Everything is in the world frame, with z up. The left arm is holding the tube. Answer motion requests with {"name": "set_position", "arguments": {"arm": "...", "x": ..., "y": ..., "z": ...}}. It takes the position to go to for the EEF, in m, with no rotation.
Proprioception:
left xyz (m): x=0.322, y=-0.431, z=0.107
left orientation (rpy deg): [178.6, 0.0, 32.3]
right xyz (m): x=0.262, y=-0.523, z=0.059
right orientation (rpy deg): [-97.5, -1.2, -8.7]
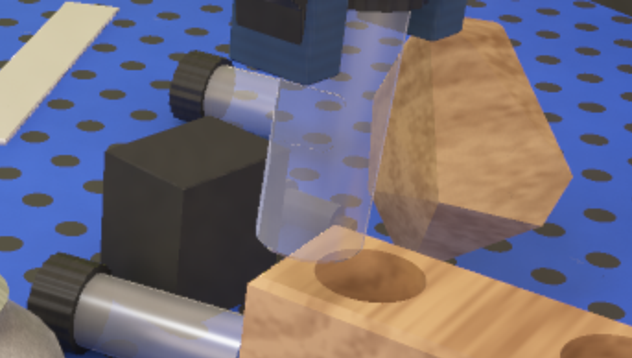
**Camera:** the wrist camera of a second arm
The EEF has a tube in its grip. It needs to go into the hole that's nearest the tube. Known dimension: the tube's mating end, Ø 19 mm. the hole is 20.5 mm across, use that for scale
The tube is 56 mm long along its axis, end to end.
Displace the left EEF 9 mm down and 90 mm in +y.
{"name": "set_position", "arguments": {"arm": "left", "x": 0.322, "y": -0.341, "z": 0.098}}
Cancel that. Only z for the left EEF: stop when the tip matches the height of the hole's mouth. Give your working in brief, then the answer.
Now at x=0.322, y=-0.431, z=0.107
Move by x=0.000, y=0.000, z=-0.009
x: 0.322 + 0.000 = 0.322
y: -0.431 + 0.000 = -0.431
z: 0.107 - 0.009 = 0.098
Final answer: {"name": "set_position", "arguments": {"arm": "left", "x": 0.322, "y": -0.431, "z": 0.098}}
